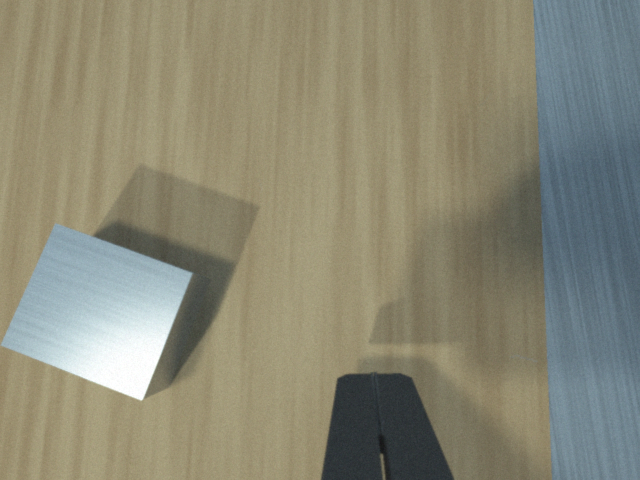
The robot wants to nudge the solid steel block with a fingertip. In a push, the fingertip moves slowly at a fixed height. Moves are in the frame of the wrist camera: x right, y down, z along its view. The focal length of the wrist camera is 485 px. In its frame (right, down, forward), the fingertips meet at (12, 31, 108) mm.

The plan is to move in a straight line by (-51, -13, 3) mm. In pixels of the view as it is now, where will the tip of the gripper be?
(148, 319)

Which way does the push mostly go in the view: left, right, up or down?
left

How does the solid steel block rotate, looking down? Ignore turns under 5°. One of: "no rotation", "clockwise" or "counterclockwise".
no rotation
